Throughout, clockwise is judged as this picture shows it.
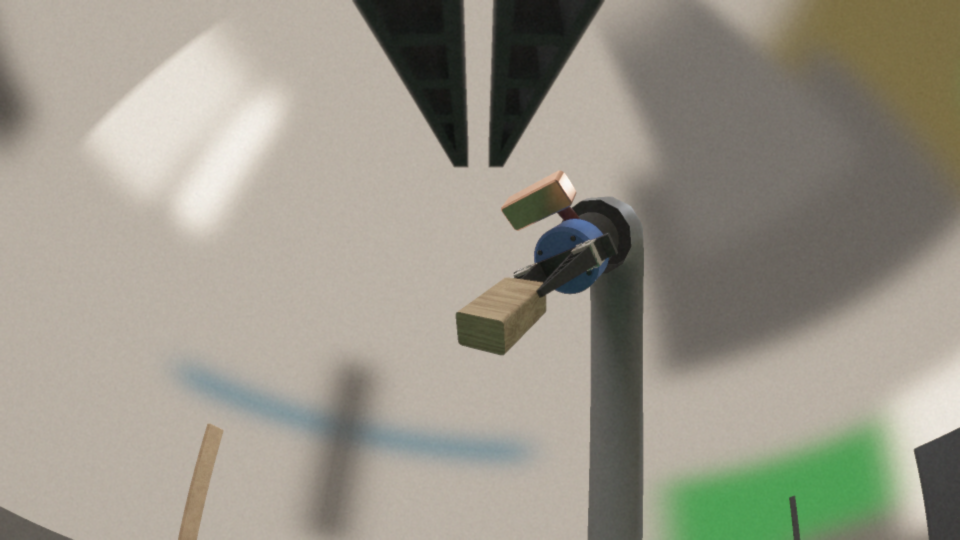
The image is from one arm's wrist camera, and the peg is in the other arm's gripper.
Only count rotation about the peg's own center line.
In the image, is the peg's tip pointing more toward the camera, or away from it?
Toward

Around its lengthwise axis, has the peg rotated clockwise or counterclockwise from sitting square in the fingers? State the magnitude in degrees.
Clockwise, 27 degrees

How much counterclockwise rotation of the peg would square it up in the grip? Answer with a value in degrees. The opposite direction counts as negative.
27
